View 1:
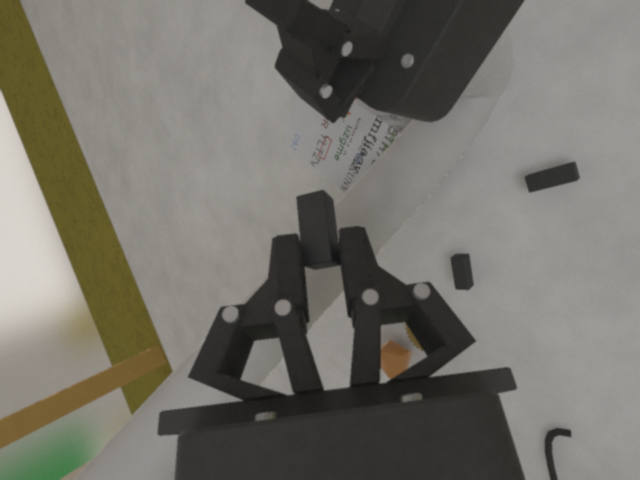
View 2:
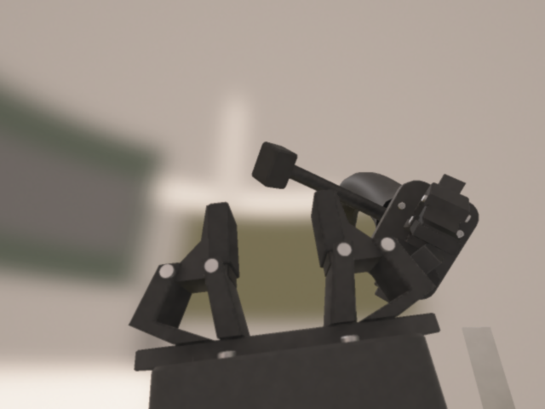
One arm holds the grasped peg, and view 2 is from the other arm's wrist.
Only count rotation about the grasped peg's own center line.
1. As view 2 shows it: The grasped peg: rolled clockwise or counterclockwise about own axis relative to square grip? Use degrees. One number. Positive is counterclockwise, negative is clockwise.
-20
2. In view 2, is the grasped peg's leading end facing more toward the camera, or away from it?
Toward
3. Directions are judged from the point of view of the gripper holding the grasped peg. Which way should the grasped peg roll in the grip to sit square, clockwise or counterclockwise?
Clockwise
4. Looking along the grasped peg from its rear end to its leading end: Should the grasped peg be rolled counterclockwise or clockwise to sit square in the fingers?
Clockwise
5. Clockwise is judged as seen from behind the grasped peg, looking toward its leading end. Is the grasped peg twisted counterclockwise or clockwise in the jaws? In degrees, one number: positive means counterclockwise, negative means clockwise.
20
